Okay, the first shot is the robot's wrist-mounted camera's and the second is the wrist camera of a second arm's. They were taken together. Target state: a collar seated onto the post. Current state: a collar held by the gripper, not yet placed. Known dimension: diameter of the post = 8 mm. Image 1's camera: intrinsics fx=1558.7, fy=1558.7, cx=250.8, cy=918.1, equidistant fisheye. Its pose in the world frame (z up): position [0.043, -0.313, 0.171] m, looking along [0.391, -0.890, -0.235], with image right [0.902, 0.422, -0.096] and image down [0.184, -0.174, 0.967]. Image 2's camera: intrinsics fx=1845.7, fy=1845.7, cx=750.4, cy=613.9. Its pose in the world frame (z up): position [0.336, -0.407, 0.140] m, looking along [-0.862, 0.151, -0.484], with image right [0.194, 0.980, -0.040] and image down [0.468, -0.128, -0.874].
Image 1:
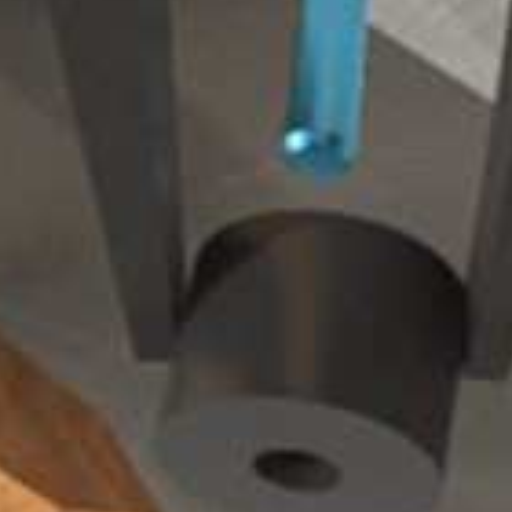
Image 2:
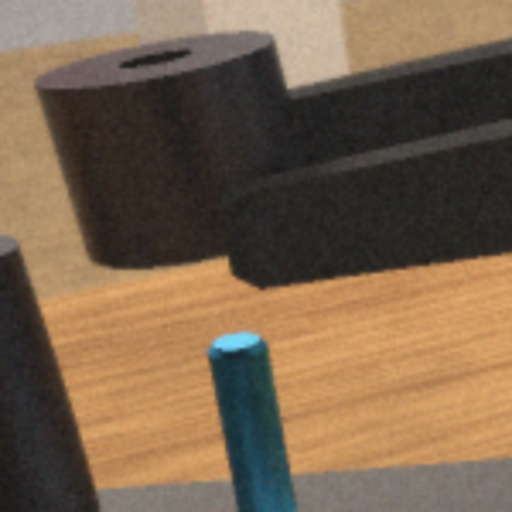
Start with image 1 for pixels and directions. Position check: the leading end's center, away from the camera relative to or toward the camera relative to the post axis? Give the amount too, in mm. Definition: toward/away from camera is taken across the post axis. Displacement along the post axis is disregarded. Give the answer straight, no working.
away, 2.4 mm
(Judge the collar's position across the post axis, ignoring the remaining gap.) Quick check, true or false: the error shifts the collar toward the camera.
False
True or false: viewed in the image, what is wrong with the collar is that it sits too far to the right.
True
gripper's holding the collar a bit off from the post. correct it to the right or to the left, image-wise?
to the left
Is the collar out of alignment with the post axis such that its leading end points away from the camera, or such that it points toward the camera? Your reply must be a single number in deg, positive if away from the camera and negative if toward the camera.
-4
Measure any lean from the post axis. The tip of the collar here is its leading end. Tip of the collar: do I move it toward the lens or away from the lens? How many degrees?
Away from the lens, 4°
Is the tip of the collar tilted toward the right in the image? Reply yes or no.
yes
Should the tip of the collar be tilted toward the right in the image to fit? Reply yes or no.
no
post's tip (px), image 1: (317, 161)
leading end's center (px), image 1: (330, 289)
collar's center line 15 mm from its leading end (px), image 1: (308, 411)
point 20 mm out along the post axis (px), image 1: (302, 305)
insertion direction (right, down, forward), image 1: [0.10, -0.97, 0.23]
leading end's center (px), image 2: (204, 233)
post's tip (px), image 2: (236, 341)
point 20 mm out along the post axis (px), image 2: (209, 192)
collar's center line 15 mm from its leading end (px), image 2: (171, 115)
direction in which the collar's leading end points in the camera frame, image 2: [0.14, 0.88, 0.46]
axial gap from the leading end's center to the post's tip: 15.8 mm
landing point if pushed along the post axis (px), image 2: (226, 351)
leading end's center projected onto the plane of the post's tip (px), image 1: (341, 177)
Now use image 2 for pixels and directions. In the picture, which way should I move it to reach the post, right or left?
right
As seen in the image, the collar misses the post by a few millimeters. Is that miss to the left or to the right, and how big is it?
To the left, 1.5 mm
